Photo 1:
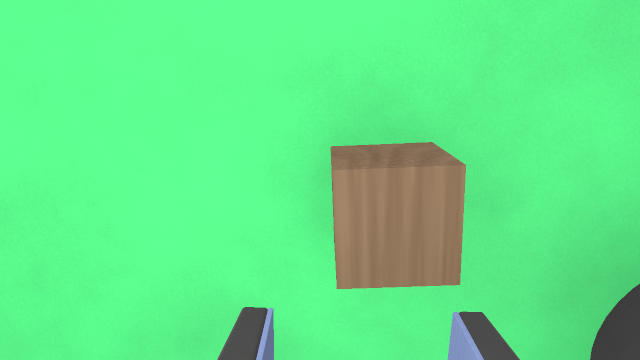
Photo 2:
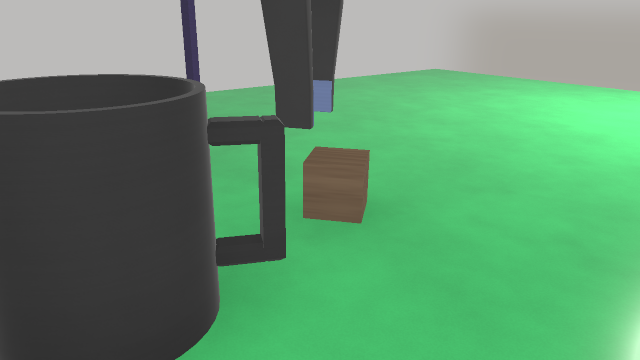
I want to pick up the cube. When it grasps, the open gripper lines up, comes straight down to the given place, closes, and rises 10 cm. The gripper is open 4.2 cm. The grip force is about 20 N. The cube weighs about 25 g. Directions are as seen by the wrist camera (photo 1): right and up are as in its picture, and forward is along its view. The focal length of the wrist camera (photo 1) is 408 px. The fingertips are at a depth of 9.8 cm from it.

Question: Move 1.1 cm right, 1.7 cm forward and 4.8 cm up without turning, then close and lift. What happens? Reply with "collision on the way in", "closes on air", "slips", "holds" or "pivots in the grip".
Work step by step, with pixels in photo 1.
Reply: Open fingertips: (321, 149) and (469, 152)
Their height above the table: 2.5 cm
Way in: clear.
The fingers overlap it by 1.0 cm from their tips.
Width at the pads: 3.4 cm
Once gripped, the pads press on it head-on.
Weight: about 25 g
Center of mass: (388, 208), 1.5 cm horizontally from the middle of where it's gripped
The pads can hold that.
Answer: holds

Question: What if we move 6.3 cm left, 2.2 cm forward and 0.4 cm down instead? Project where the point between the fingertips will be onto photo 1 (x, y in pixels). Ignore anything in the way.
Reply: (140, 331)

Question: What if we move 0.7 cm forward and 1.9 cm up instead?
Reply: (358, 263)

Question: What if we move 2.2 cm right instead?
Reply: (453, 346)

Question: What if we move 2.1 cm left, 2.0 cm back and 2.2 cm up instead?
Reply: (262, 275)

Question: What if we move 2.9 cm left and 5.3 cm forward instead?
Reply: (268, 288)

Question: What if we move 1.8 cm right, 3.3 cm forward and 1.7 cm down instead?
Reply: (405, 357)

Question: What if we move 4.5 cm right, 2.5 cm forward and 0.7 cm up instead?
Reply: (501, 291)
